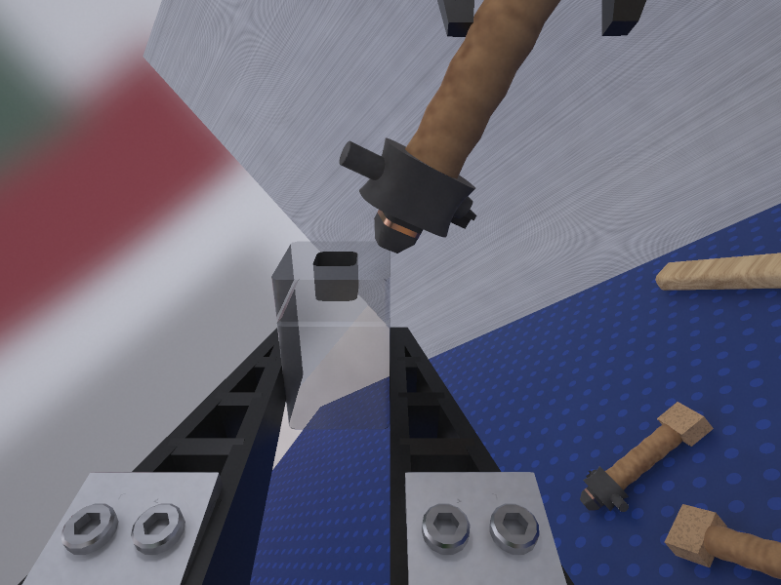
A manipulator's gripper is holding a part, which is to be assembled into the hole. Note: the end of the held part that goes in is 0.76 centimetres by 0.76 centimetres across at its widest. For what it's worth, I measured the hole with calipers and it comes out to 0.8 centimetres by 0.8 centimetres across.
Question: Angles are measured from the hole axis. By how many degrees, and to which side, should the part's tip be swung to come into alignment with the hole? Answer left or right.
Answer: 28 degrees, right
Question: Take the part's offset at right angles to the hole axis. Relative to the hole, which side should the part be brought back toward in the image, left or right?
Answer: Left
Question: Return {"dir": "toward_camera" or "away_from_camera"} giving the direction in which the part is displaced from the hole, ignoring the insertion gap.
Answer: {"dir": "away_from_camera"}
